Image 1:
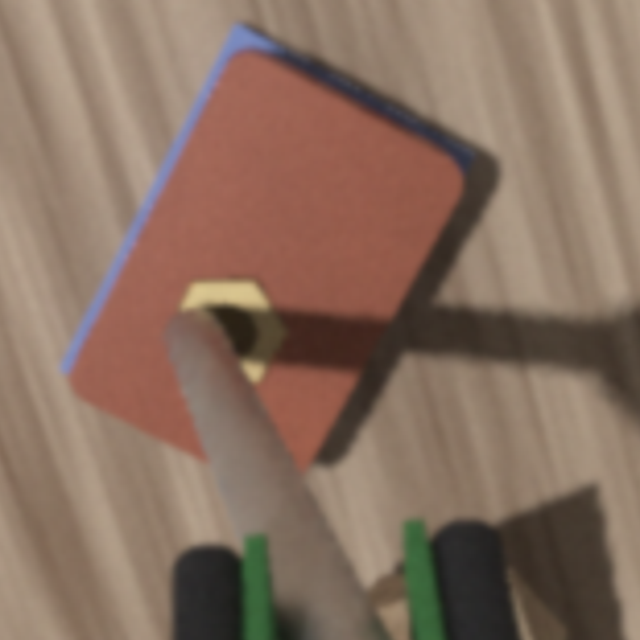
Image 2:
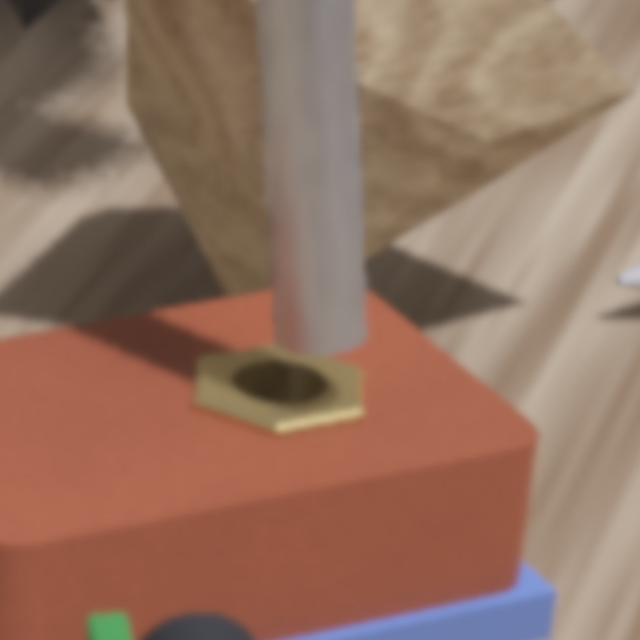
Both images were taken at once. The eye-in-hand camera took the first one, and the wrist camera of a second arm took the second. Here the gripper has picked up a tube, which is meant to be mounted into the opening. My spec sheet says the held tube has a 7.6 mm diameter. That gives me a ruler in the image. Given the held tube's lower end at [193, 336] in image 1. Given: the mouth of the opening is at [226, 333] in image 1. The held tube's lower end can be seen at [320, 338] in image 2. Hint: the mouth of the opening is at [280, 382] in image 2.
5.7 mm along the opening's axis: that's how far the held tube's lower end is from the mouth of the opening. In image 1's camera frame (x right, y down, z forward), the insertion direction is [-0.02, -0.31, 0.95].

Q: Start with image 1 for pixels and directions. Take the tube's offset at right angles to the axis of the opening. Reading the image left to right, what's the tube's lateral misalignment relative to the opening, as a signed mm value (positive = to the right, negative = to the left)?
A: -4.0 mm
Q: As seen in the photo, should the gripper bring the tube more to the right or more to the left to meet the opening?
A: It should bring it more to the right.
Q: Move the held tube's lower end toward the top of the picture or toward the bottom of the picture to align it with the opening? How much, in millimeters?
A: 0.8 mm down
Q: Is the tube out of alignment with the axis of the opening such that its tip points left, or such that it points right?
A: left
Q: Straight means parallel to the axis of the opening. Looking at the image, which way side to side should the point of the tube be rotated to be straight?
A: Right
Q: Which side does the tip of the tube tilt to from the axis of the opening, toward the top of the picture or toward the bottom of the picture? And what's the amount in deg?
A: 1 degree down
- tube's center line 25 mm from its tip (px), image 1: [212, 378]
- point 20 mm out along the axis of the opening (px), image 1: [221, 367]
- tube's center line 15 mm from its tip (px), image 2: [312, 167]
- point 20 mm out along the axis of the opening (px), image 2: [298, 164]
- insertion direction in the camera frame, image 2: [0.00, 0.85, 0.52]
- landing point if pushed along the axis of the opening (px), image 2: [314, 399]
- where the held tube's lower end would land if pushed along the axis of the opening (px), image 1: [195, 327]
